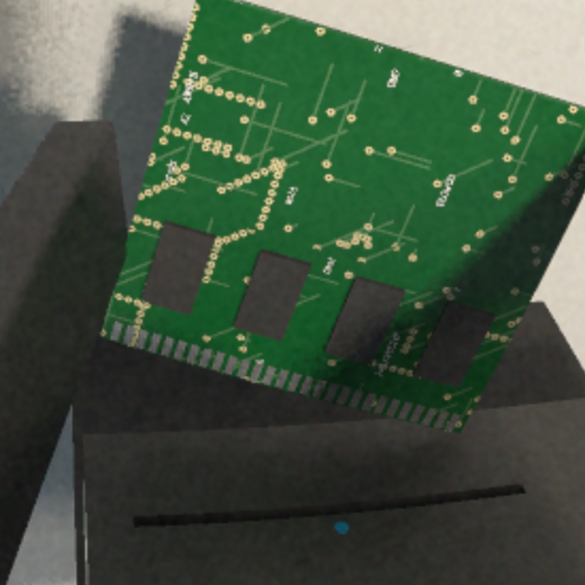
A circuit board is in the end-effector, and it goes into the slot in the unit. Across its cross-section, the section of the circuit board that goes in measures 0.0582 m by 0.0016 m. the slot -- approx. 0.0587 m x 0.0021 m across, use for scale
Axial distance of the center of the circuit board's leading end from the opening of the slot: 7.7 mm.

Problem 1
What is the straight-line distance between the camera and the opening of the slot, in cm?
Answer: 16.3 cm
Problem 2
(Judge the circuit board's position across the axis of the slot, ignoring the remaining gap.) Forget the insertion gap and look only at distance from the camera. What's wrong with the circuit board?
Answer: Too far from the camera.
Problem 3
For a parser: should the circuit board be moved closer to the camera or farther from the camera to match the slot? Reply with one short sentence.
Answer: It should be moved closer to the camera.
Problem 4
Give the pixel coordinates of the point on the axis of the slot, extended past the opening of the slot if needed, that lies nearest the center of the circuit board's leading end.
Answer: (341, 473)
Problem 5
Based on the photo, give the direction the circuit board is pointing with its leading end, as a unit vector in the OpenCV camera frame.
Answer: [-0.29, 0.88, 0.38]
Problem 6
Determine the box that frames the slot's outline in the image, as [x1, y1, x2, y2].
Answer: [135, 483, 523, 527]
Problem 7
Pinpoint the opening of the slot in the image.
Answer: (336, 509)
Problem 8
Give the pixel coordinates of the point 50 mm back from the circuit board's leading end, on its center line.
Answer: (394, 111)
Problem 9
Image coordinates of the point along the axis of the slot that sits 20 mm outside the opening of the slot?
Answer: (351, 411)
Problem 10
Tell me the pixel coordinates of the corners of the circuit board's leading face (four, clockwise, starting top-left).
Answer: (107, 333), (453, 426), (454, 433), (105, 339)
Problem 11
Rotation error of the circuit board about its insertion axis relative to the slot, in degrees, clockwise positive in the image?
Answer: +13
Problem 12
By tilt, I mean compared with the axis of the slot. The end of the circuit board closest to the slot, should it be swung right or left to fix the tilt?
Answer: It should be swung right.
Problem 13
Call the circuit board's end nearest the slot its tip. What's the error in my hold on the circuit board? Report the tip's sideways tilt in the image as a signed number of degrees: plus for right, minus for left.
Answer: -13°
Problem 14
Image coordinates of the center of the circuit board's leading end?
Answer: (283, 387)
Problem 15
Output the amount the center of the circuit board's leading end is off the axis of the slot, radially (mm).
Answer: 20.0 mm
